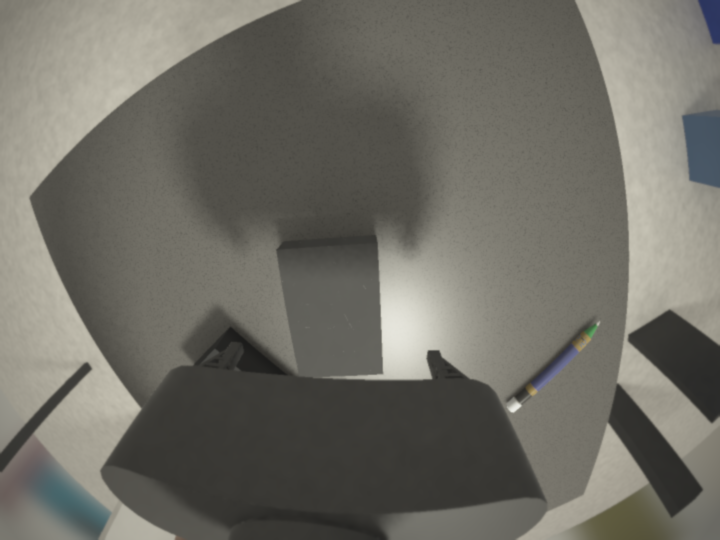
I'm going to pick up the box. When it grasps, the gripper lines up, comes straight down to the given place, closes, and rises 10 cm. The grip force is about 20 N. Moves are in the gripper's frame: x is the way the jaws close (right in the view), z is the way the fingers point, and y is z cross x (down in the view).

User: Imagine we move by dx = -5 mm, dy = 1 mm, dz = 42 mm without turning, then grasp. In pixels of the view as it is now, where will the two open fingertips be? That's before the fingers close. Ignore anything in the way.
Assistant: (255, 314) and (409, 320)

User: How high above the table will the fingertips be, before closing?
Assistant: 24 mm

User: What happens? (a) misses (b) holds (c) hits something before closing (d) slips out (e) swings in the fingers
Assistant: a

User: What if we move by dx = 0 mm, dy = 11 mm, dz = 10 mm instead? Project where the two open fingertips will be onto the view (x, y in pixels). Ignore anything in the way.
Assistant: (250, 352) and (421, 359)

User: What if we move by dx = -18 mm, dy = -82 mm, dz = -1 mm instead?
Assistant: (194, 211) and (408, 212)
